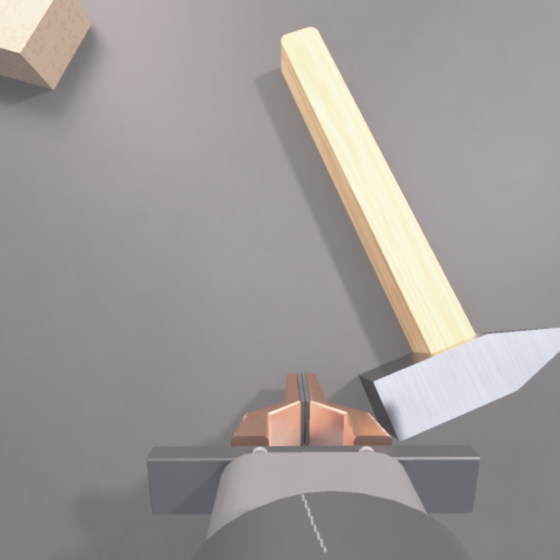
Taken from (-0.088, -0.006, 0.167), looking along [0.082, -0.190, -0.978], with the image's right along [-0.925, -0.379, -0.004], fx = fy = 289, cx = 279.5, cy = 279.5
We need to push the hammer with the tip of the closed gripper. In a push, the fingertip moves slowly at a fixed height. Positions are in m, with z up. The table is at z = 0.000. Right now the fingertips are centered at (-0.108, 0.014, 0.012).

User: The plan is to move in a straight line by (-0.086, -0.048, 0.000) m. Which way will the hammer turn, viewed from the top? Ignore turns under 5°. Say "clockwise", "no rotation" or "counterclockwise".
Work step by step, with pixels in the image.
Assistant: The push goes from (301, 393) to (491, 368).
In the image, it goes mostly right.
The center of mass is at (440, 346).
The push's line passes below the center of mass.
Pushing right, below the center of mass, turns it counterclockwise.
Answer: counterclockwise

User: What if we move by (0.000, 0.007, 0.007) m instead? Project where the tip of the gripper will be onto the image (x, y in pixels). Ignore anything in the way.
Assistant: (296, 410)

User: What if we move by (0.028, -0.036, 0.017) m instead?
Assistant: (277, 303)

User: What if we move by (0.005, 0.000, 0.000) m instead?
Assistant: (291, 388)
